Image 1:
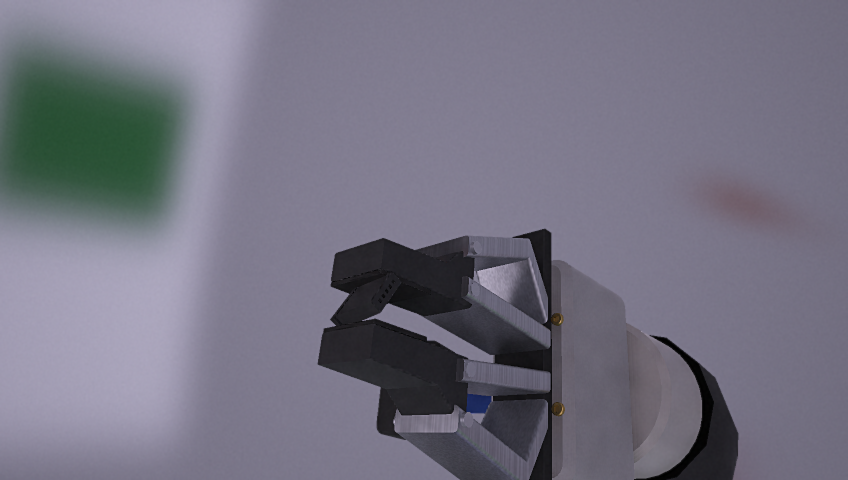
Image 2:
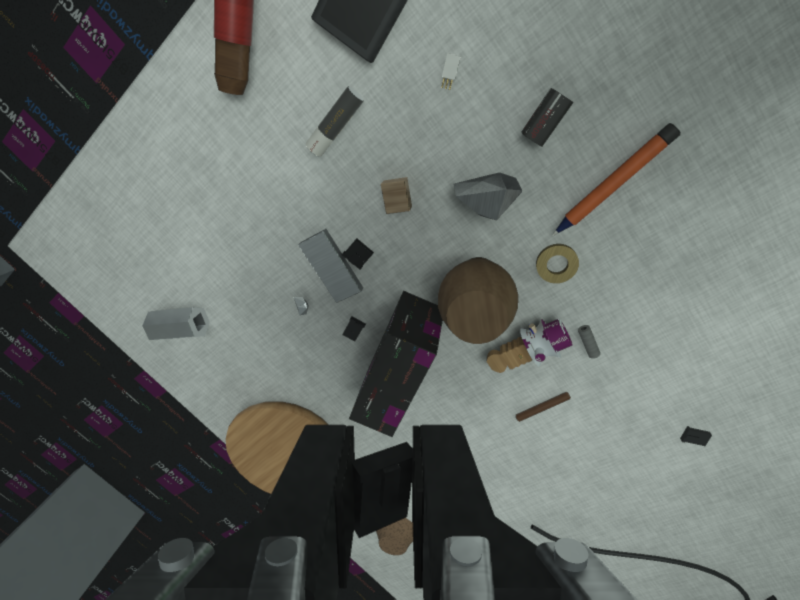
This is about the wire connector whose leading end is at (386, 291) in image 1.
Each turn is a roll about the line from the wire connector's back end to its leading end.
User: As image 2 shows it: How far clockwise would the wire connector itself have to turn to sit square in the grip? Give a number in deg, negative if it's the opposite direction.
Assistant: 30.9

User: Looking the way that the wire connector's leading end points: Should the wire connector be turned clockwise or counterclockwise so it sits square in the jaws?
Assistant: Clockwise

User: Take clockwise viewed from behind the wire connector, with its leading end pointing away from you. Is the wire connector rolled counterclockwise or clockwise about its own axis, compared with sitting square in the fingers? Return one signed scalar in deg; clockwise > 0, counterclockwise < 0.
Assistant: -30.9
